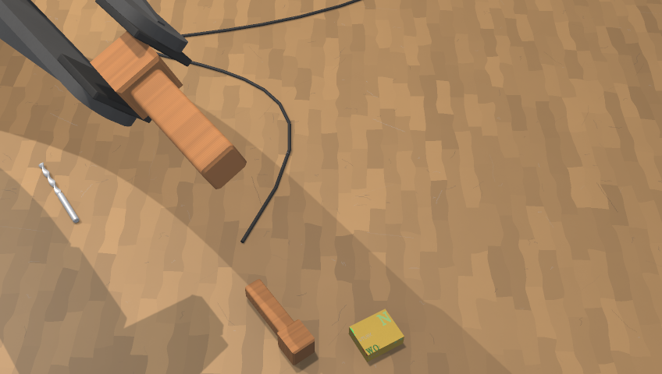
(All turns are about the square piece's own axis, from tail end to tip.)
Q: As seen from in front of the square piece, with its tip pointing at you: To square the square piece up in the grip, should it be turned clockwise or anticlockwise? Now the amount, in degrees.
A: 17.1° anticlockwise
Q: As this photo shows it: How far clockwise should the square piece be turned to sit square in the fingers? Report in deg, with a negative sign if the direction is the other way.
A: -17.1
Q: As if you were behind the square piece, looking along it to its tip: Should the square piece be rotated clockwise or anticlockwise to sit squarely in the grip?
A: clockwise
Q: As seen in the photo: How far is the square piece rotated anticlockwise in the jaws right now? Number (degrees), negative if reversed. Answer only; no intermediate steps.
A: -17.1
